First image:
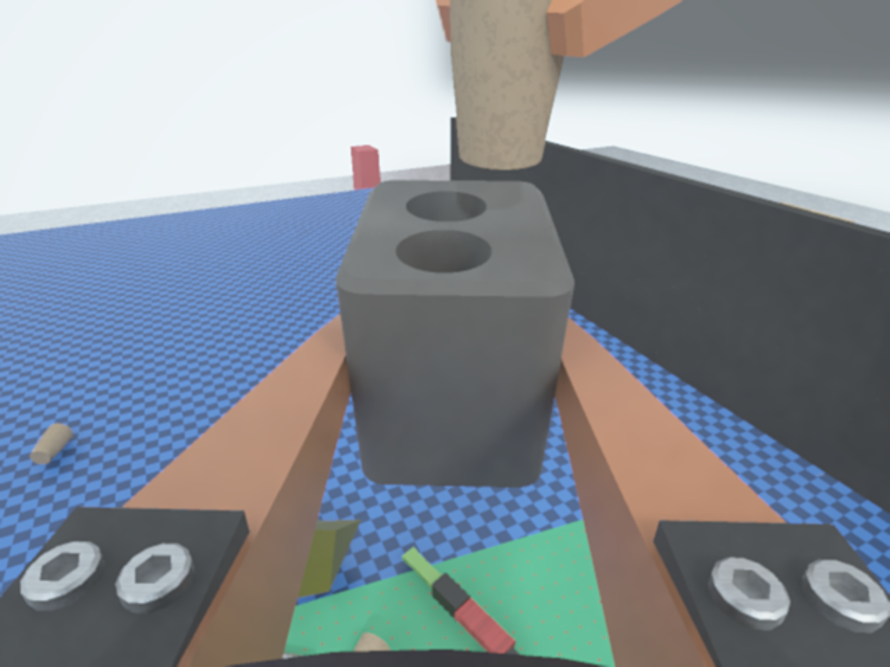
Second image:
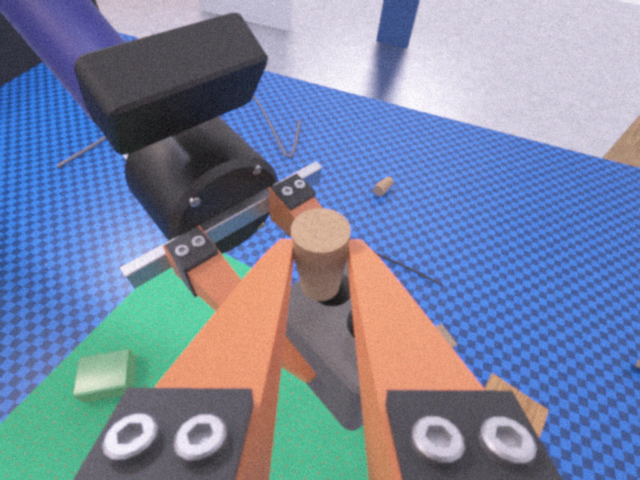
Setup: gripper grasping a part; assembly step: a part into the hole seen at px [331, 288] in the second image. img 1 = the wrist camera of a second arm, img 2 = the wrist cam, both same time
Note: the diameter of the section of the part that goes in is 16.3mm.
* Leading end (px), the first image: [500, 156]
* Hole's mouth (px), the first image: [443, 249]
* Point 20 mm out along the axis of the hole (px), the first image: [444, 130]
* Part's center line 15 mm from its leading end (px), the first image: [507, 51]
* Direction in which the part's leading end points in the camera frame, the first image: [0.00, 0.81, 0.58]
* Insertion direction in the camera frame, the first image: [0.00, 0.81, 0.58]
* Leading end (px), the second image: [320, 284]
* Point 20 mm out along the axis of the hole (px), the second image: [333, 256]
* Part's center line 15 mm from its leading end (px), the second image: [320, 258]
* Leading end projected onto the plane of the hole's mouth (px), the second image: [320, 306]
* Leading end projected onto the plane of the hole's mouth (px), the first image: [494, 242]

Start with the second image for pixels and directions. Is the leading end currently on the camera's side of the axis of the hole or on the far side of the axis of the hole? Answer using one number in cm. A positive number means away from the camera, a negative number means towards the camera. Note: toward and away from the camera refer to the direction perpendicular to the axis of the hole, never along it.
-0.86

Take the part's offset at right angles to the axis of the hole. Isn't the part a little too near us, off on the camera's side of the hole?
Yes

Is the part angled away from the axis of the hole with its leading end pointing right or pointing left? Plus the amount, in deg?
0.0°

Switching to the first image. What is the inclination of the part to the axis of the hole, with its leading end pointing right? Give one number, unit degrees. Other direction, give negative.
0.0
